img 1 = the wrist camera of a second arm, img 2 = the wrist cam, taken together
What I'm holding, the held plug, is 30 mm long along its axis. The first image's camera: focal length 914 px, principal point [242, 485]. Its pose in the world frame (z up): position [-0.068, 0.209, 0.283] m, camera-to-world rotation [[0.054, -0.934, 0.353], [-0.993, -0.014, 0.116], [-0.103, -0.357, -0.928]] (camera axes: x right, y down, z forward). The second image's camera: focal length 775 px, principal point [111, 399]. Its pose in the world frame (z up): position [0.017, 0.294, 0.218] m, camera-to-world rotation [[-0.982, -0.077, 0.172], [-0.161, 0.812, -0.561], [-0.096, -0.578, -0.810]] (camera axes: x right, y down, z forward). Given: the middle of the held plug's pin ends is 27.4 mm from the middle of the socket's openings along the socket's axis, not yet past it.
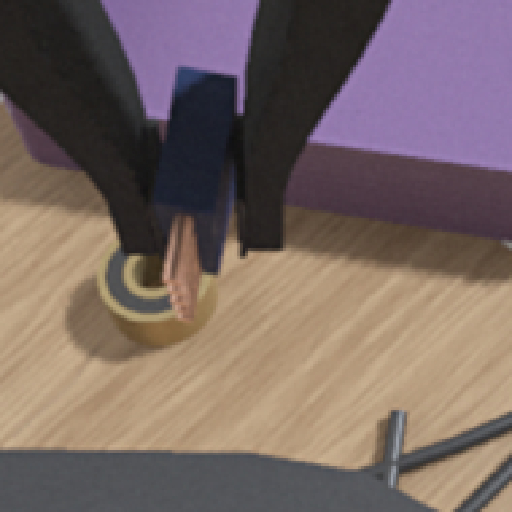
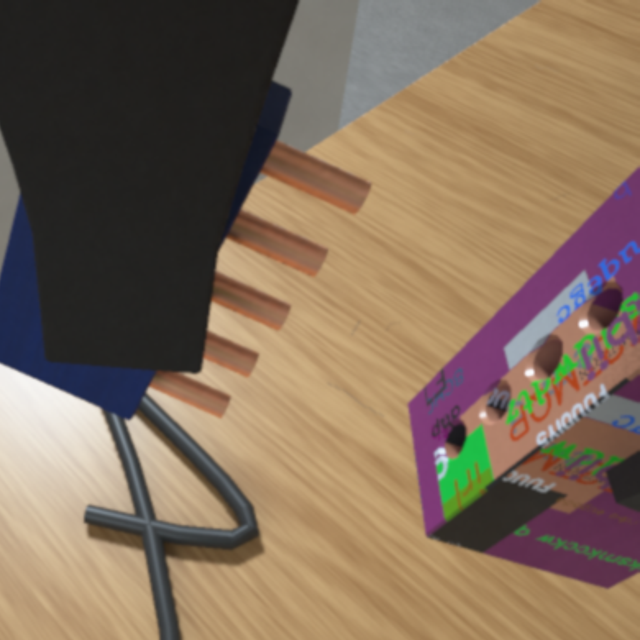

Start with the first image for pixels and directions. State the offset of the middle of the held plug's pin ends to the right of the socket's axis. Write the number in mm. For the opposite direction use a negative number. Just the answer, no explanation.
0.4
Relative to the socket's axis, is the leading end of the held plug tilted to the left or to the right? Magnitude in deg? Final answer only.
10 deg left
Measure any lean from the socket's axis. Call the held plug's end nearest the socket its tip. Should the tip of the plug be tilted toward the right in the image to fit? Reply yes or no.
yes
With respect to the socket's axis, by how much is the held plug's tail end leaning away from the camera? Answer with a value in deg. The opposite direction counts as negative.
-1
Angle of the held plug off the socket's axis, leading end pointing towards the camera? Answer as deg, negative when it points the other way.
-1
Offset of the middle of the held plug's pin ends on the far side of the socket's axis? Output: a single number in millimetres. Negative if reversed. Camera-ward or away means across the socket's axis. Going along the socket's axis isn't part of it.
5.3
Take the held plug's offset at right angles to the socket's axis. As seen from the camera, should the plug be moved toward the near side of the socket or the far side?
near
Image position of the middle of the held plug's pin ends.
[179, 303]
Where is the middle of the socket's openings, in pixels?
[174, 467]
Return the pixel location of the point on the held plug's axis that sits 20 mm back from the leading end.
[201, 184]
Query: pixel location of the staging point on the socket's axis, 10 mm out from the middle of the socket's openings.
[175, 405]
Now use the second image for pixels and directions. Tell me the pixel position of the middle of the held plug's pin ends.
[284, 317]
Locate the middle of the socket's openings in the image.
[543, 358]
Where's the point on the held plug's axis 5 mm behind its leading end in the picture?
[241, 298]
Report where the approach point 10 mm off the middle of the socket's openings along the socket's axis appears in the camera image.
[460, 331]
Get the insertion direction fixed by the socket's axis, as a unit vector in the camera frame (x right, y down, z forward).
[0.95, 0.28, 0.13]
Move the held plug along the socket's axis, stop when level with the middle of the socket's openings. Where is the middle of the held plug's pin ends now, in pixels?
[510, 389]
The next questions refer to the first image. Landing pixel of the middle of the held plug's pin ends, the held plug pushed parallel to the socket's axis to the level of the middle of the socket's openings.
[177, 468]
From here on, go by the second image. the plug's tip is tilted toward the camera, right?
yes
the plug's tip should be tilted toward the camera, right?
no
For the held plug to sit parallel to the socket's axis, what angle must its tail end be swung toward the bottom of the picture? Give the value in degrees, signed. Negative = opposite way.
6
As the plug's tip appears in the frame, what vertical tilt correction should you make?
Tip tilted up
